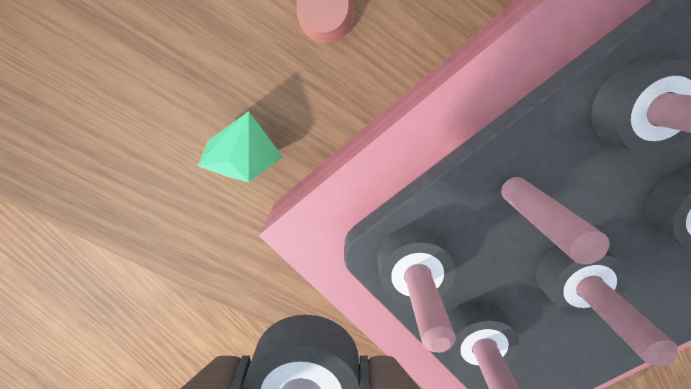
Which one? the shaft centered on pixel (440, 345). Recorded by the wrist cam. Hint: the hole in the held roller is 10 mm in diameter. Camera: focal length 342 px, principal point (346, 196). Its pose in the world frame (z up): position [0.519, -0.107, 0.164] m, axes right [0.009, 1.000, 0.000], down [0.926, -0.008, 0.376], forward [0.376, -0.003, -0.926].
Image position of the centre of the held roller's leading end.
(307, 357)
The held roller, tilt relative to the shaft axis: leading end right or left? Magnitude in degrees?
1 deg left
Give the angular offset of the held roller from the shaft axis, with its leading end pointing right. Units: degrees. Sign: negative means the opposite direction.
-1
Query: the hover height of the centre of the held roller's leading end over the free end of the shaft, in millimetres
3.6
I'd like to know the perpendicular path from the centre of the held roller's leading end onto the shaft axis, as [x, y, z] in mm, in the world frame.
[-0.3, 36.3, 0.0]
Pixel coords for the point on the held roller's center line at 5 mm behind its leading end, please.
(305, 371)
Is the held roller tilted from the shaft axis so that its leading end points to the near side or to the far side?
Far side
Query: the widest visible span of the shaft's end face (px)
20
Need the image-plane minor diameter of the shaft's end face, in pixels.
15
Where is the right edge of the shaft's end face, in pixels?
(450, 344)
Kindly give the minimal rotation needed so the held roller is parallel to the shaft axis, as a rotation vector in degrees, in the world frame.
[0, 6, 0]
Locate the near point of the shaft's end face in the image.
(440, 337)
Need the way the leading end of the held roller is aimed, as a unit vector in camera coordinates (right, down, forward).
[0.00, -0.27, 0.96]
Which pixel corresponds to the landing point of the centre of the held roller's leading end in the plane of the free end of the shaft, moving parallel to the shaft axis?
(308, 346)
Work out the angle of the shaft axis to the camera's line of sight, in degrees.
47
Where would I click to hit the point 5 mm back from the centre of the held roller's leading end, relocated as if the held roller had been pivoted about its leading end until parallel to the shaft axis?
(305, 373)
